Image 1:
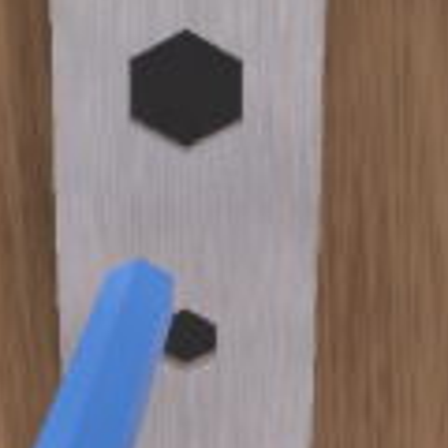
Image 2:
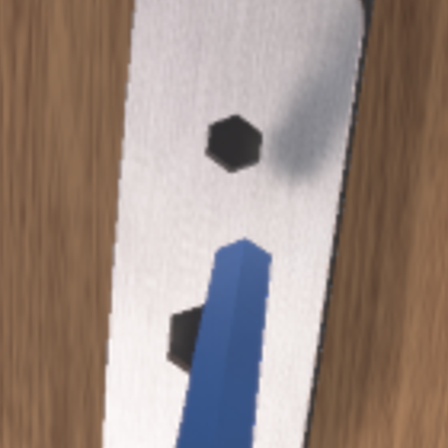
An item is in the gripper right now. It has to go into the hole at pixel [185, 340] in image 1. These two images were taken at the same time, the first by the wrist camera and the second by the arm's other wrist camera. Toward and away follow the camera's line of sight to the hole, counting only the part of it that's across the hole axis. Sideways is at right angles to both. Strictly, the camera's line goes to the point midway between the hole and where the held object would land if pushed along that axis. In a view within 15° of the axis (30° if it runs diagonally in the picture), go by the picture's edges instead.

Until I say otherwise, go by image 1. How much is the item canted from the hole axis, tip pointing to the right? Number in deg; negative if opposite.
+5
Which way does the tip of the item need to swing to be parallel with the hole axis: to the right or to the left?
left
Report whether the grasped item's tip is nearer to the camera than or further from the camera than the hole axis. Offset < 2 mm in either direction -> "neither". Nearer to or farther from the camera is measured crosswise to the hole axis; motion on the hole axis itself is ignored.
nearer
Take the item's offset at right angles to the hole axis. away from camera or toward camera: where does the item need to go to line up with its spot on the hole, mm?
away from camera, 16 mm
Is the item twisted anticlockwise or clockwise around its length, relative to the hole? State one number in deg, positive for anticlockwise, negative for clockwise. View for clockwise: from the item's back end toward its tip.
+2
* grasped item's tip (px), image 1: (140, 292)
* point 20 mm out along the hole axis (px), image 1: (180, 401)
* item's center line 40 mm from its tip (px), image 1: (91, 432)
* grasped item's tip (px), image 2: (242, 266)
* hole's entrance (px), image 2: (233, 144)
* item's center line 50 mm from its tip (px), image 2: (219, 417)
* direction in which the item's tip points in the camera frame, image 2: [-0.01, -0.25, 0.97]
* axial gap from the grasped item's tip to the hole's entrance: 1.6 cm
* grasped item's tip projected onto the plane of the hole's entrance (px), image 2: (255, 230)
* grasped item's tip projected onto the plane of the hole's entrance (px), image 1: (147, 248)
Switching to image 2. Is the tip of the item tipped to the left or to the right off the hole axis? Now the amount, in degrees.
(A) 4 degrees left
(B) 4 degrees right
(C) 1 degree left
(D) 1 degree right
A
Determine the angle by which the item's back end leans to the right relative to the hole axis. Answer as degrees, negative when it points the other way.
+4
